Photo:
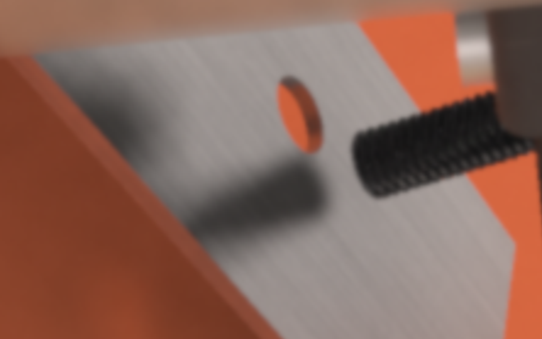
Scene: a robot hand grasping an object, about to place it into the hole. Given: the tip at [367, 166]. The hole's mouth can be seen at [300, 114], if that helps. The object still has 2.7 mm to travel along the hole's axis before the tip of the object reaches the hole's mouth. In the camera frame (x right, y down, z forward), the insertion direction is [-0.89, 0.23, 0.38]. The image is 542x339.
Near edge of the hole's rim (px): [282, 120]
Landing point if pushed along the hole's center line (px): [339, 175]
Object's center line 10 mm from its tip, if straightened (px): [473, 129]

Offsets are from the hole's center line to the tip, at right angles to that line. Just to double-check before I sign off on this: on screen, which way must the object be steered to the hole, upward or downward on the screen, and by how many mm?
Upward, 5.6 mm

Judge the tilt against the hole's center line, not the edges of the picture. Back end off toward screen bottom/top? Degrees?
Toward screen bottom, 2°

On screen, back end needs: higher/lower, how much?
Higher, 2°

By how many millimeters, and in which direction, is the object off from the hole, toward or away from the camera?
2.5 mm away from the camera

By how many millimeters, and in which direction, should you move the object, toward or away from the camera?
2.5 mm toward the camera
